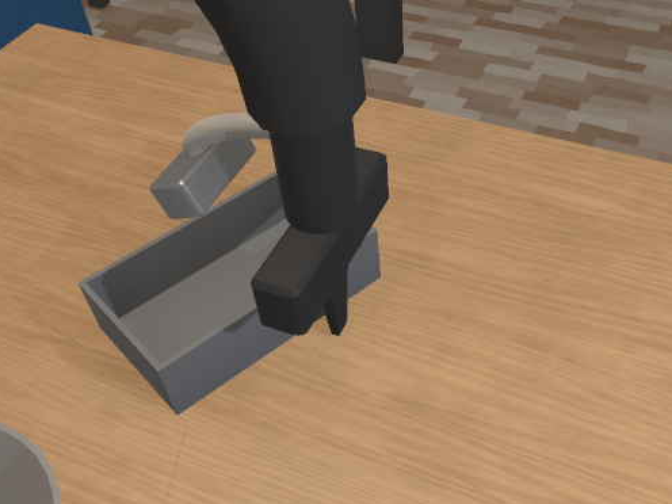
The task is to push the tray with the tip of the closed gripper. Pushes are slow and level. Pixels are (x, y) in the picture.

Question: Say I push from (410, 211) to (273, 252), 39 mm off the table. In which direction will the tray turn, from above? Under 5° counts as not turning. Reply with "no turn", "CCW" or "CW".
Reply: no turn
